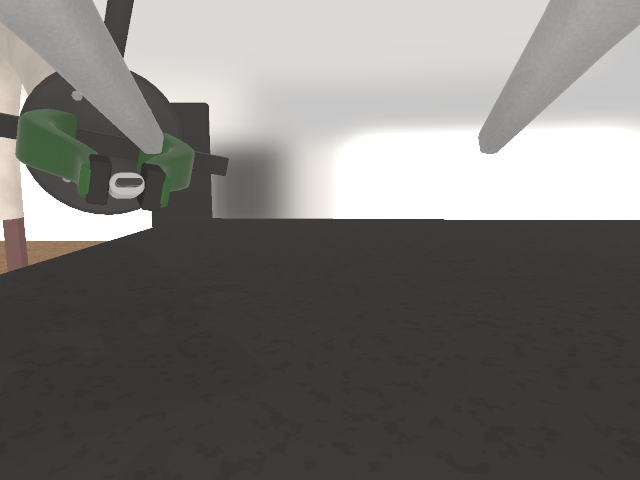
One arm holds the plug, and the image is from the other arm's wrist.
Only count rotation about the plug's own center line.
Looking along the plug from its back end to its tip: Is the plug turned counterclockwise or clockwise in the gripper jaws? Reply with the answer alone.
Clockwise
